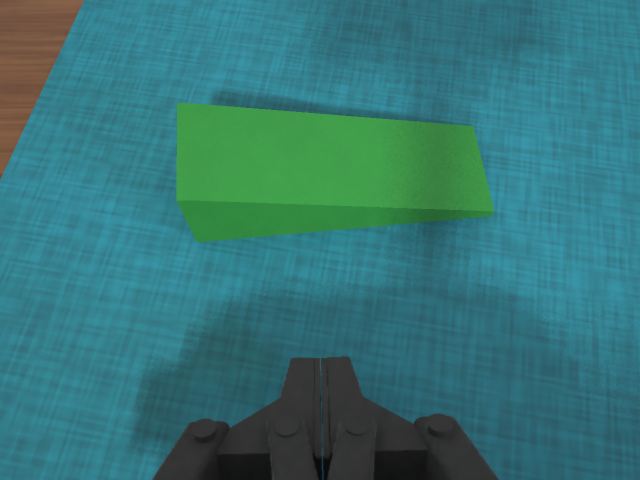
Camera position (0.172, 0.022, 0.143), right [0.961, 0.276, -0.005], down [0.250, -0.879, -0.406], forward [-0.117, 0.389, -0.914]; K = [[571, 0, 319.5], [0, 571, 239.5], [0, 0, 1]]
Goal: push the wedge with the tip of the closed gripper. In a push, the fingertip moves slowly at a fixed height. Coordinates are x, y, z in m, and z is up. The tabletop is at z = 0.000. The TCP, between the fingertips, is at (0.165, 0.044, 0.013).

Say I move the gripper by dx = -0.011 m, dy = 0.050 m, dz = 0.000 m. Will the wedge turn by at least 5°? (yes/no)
yes

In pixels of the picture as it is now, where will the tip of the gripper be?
(334, 181)

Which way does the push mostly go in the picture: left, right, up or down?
up

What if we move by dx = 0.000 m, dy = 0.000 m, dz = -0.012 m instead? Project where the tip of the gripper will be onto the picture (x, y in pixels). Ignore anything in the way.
(321, 388)
